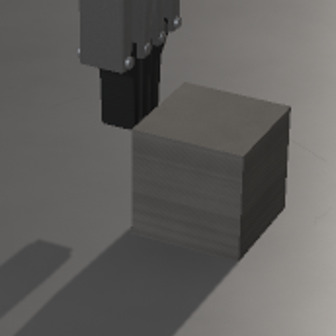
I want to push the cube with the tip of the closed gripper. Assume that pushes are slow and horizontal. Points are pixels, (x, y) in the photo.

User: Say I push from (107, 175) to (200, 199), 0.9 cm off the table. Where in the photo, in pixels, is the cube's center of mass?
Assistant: (210, 170)

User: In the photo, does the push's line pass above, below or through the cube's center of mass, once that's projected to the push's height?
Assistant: Through it

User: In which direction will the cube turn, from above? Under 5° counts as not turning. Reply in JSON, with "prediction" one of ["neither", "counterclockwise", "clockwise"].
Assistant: {"prediction": "neither"}
